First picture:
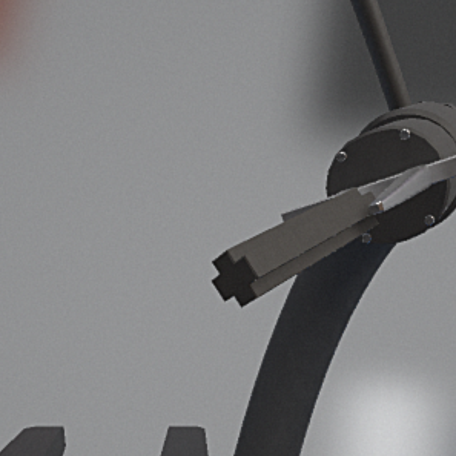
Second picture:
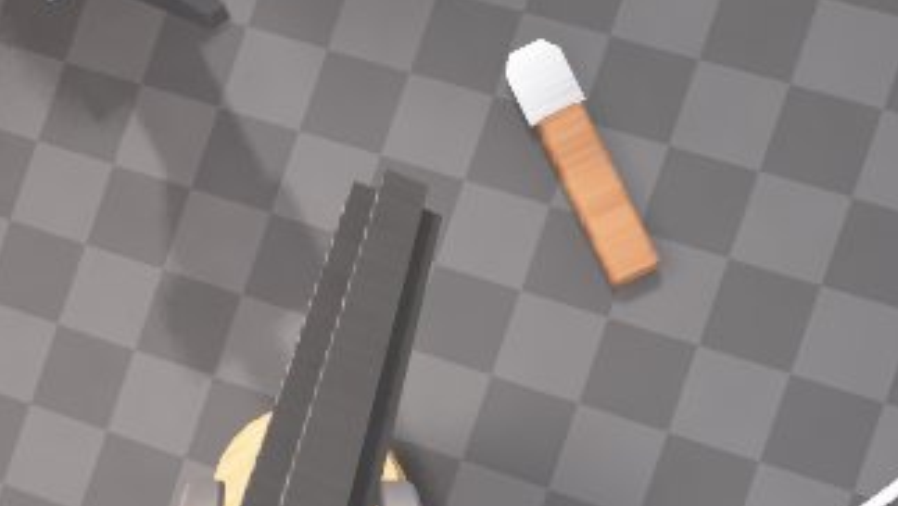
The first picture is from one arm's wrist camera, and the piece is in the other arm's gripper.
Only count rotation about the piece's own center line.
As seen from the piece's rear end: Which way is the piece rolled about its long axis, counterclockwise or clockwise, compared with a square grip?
Clockwise
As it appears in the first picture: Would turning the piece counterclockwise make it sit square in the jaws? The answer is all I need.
No
